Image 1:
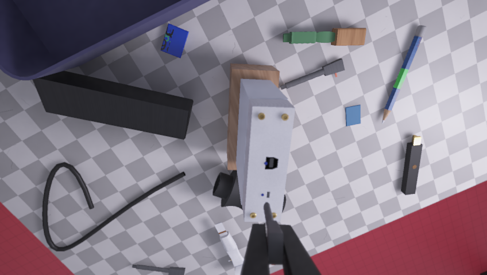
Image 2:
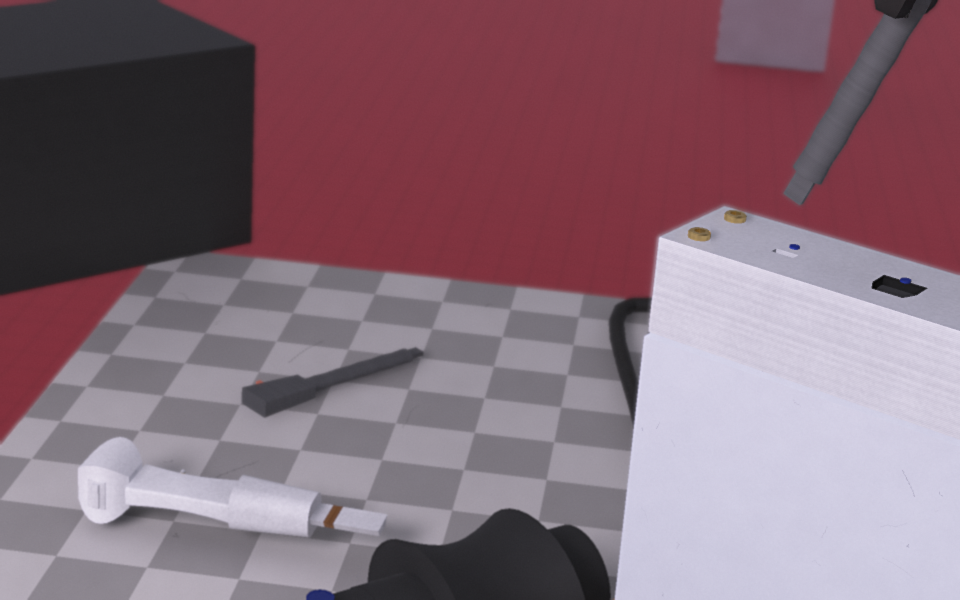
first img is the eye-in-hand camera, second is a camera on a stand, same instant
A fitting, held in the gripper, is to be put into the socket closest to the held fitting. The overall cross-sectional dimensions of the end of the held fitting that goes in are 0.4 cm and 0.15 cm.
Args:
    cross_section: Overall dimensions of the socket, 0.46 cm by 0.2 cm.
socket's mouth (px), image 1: [268, 194]
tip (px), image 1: [266, 205]
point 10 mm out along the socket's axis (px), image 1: [271, 203]
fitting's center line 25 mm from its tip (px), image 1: [268, 217]
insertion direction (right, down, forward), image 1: [-0.08, -0.36, 0.93]
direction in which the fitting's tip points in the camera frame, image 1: [0.03, -0.02, 1.00]
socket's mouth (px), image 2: [784, 253]
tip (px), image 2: [792, 199]
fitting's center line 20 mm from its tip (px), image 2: [846, 108]
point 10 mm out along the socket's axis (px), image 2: [791, 202]
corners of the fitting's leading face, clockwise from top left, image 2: [782, 193], [785, 192], [802, 204], [799, 206]
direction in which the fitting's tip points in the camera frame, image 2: [-0.41, 0.79, 0.45]
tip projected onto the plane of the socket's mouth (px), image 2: [785, 247]
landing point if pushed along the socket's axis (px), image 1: [264, 196]
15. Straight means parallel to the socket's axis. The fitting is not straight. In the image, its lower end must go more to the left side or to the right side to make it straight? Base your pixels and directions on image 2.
right
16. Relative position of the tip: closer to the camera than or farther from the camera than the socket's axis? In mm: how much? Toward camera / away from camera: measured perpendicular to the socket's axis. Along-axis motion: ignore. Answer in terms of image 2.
3 mm farther
